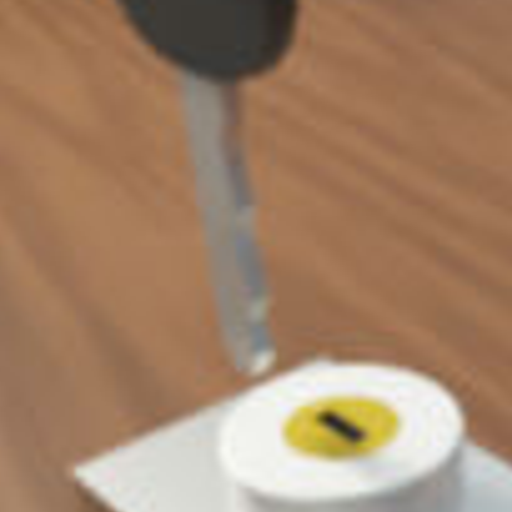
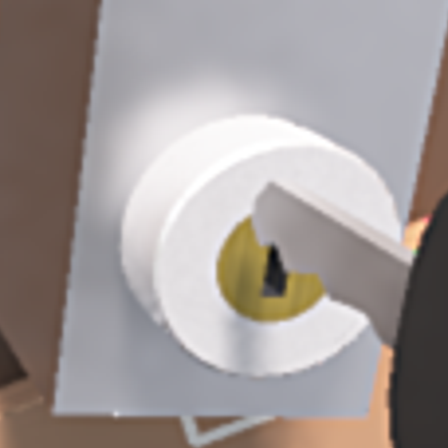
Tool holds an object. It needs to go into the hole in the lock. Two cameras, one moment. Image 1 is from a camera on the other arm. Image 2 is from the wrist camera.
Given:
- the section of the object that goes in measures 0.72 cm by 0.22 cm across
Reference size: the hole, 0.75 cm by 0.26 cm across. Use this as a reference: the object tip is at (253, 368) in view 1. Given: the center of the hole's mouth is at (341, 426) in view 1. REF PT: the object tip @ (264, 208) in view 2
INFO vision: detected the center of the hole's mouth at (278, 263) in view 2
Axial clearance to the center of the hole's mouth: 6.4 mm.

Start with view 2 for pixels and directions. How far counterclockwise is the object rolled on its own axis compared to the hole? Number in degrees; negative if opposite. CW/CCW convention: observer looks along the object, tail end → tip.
0.0

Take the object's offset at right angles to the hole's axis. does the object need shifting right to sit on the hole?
yes

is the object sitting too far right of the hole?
no

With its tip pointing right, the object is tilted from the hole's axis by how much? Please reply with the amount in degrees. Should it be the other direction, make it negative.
0.0

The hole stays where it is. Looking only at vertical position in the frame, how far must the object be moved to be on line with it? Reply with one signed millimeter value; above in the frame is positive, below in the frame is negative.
-7.6 mm

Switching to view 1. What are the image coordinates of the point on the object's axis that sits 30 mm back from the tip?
(210, 88)

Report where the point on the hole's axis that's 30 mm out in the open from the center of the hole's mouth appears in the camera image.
(311, 159)

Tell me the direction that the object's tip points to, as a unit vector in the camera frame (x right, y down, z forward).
[0.03, 0.81, 0.58]

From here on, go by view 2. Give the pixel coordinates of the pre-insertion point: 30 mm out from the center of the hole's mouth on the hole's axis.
(417, 366)

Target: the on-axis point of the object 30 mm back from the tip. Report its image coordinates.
(410, 306)

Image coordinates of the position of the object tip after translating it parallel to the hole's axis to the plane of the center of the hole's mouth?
(240, 193)

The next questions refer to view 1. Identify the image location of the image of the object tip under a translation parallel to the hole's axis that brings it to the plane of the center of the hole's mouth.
(261, 418)
